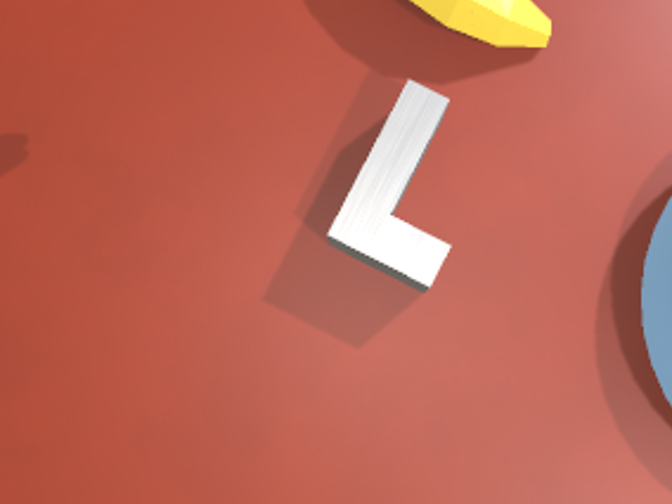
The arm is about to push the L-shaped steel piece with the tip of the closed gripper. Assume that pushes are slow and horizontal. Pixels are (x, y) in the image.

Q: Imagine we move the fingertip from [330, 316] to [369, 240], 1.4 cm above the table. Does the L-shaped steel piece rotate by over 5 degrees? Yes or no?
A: No
